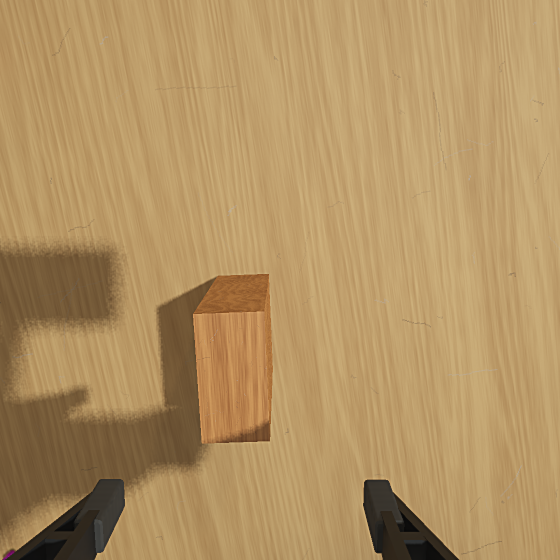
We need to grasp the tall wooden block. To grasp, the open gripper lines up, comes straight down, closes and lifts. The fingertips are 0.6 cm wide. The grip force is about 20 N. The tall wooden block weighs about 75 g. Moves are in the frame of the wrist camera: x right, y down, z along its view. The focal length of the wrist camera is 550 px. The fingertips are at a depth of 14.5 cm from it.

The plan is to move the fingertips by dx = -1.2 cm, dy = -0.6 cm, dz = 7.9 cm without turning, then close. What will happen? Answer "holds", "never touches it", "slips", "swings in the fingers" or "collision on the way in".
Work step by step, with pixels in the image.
Open fingertips: [149, 403] and [304, 403]
Their height above the table: 7.9 cm
Way in: clear.
The fingers overlap it by 0.7 cm from their tips.
Width at the pads: 2.7 cm
Once gripped, the pads press on it head-on.
Weight: about 75 g
Center of mass: [240, 346], 1.3 cm horizontally from the middle of where it's gripped
The pads can hold that.
Answer: holds

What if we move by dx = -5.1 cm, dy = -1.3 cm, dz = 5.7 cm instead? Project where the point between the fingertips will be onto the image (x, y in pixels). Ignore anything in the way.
[115, 397]

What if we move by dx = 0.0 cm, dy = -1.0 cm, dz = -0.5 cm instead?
[242, 460]

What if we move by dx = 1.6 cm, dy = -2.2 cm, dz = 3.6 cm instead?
[299, 385]
